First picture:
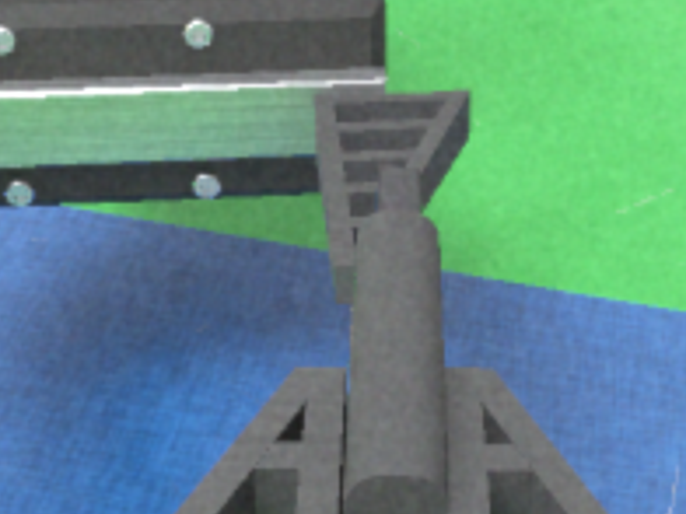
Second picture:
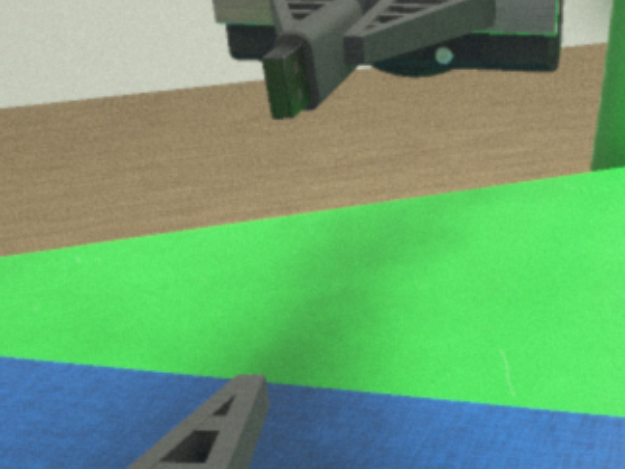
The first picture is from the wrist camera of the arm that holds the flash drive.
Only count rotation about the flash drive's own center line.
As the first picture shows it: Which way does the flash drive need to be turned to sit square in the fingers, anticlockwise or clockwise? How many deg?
4° anticlockwise
